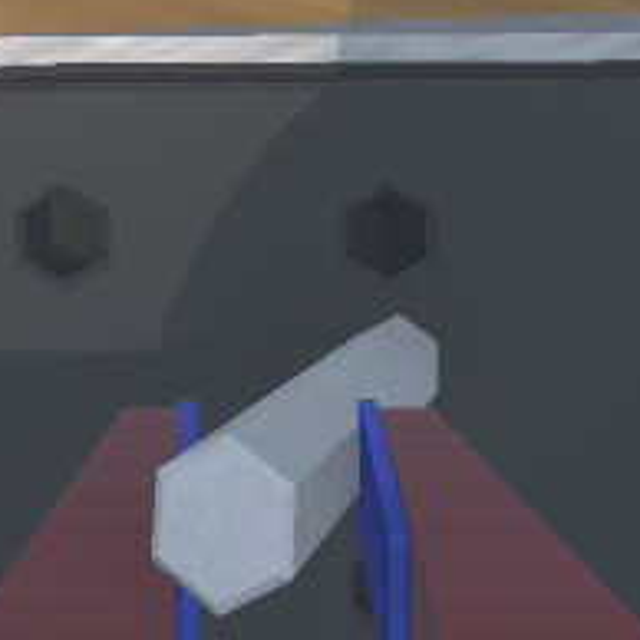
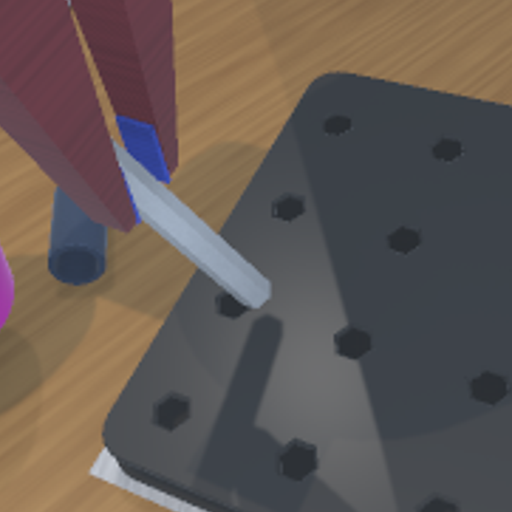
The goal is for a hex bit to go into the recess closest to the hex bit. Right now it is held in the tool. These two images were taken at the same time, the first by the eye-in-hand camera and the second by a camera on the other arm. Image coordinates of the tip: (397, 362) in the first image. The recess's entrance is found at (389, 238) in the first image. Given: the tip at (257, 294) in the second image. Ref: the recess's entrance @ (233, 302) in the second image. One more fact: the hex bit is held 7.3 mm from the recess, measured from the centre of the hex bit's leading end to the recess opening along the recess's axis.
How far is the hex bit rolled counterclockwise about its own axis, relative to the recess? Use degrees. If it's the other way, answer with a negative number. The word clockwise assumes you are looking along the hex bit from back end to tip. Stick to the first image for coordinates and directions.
-2.9

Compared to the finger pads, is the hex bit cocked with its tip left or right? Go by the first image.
right

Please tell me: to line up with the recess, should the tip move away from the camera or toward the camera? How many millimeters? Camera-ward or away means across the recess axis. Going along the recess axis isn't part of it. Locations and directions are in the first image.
toward, 7.9 mm

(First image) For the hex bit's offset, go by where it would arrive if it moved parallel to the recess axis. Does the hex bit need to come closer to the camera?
Yes.

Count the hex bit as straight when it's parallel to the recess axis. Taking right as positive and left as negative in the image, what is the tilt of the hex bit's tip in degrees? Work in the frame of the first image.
7.9°

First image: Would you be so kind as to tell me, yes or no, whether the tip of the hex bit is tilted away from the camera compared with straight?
Yes

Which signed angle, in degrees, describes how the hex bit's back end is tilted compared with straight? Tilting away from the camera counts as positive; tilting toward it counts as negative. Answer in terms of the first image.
-16.1°
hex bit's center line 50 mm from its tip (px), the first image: (290, 461)
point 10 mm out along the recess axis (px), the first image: (398, 274)
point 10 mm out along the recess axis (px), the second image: (223, 277)
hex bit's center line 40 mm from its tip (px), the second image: (155, 204)
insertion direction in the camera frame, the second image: [0.19, 0.65, 0.73]
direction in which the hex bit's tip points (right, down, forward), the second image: [0.48, 0.53, 0.70]
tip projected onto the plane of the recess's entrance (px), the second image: (264, 312)
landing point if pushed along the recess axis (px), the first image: (391, 331)
